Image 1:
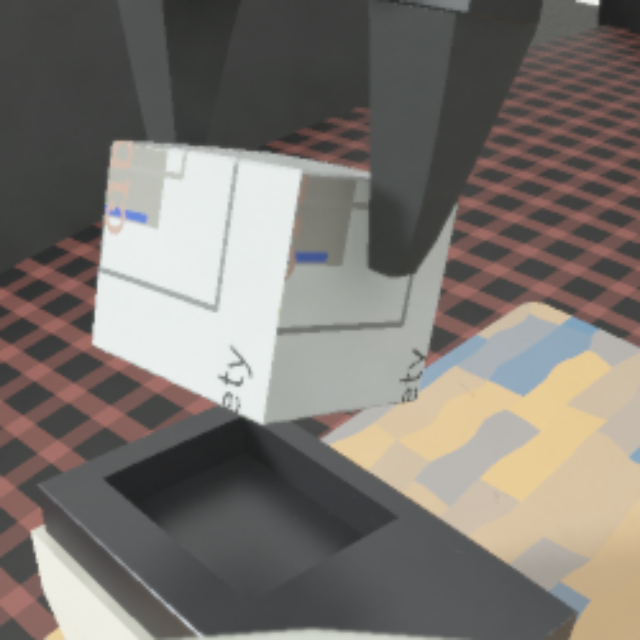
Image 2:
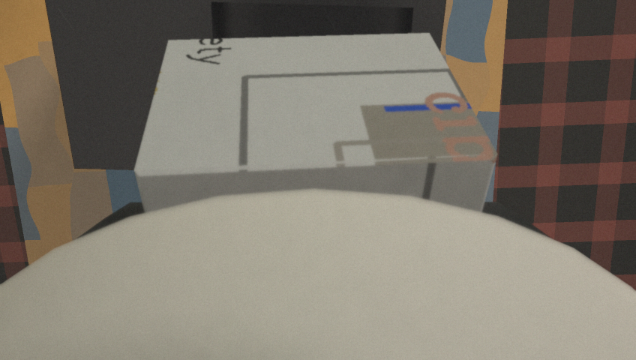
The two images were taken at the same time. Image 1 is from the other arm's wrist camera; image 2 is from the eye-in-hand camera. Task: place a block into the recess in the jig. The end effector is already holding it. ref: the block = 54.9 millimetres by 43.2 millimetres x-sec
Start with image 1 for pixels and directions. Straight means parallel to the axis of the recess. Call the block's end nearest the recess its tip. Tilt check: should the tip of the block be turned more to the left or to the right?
right
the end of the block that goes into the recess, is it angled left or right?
left
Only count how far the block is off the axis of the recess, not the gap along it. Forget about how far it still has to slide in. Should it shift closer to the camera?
No
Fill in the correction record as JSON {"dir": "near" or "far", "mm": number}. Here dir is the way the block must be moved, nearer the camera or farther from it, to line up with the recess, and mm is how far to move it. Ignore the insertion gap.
{"dir": "far", "mm": 1.1}
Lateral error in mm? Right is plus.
0.9 mm
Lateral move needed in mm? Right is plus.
-0.9 mm
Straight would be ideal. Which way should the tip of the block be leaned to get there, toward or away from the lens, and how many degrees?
Away from the lens, 14°
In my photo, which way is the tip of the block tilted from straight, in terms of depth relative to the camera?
Toward the camera
